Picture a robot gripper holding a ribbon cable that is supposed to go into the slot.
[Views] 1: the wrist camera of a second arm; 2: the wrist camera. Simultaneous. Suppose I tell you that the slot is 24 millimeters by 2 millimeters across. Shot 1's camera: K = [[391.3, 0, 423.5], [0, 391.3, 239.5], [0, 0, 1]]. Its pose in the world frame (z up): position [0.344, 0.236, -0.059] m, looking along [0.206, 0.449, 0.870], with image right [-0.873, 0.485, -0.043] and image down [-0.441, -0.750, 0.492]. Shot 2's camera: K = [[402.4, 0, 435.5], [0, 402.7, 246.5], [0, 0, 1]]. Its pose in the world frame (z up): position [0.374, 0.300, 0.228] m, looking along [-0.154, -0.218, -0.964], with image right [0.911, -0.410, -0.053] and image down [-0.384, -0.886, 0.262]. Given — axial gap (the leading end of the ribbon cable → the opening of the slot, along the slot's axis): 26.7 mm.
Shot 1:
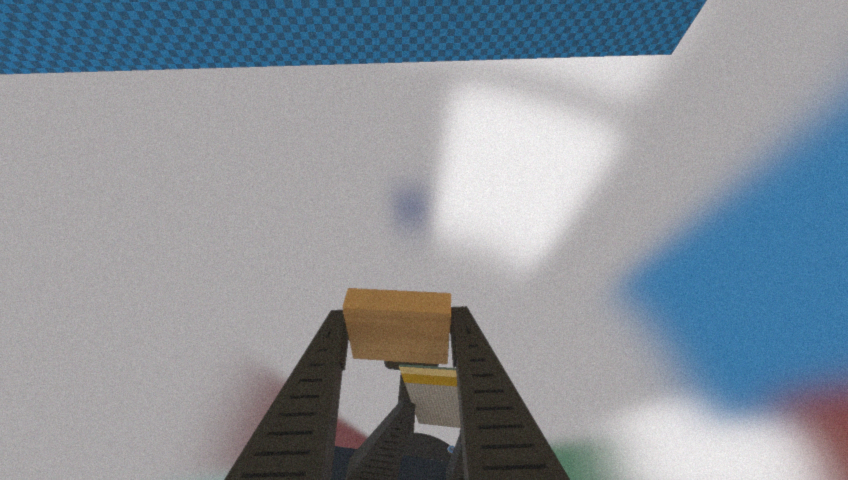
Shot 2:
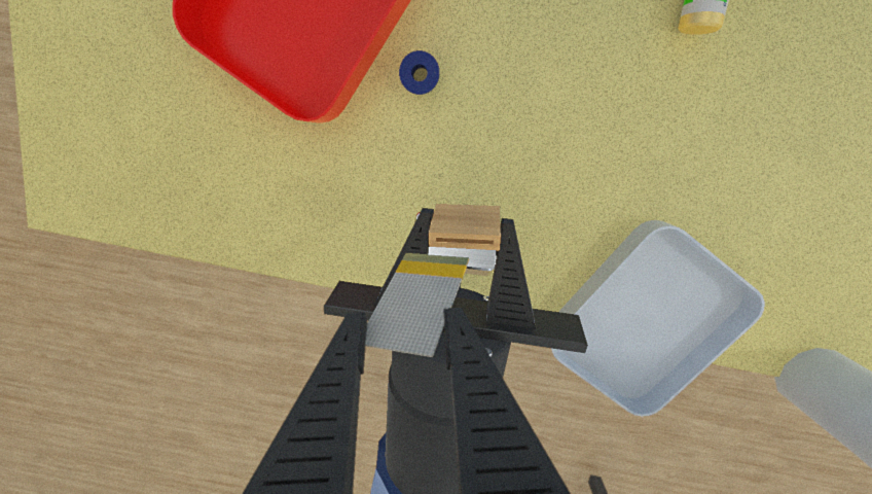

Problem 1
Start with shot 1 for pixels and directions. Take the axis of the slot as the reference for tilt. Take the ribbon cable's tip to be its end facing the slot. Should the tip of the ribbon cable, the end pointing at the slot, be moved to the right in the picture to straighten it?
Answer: Yes
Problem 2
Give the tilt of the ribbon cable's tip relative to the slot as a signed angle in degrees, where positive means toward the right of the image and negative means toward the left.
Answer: -10.1°
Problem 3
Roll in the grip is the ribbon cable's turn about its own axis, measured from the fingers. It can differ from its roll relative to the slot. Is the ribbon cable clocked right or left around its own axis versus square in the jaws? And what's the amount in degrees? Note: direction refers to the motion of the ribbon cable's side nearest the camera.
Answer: left, 9.5 degrees
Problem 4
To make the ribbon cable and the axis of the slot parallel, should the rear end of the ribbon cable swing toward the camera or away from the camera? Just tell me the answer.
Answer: away
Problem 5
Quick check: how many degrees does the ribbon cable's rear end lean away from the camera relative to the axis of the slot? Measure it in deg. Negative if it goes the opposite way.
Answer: -6.1
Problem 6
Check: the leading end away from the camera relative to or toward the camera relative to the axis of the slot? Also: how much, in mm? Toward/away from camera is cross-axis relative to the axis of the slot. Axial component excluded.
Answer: away, 11 mm
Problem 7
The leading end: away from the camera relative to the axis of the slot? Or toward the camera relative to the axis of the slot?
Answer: away
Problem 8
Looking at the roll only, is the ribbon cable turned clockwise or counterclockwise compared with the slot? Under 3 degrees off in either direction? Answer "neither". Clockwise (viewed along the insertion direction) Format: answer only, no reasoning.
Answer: counterclockwise
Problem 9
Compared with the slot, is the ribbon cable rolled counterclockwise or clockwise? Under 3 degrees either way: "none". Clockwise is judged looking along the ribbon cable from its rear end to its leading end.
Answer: counterclockwise
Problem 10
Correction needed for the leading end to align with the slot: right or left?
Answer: left
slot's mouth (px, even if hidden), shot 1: [401, 351]
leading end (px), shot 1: [428, 367]
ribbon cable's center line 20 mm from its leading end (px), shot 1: [436, 398]
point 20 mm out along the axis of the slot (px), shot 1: [403, 385]
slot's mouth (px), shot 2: [464, 241]
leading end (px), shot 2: [436, 256]
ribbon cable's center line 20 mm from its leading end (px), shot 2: [417, 297]
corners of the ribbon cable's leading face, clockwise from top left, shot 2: [406, 252], [468, 257], [469, 259], [406, 255]
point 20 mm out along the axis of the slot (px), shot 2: [460, 271]
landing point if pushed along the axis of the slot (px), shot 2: [444, 216]
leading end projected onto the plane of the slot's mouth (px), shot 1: [428, 322]
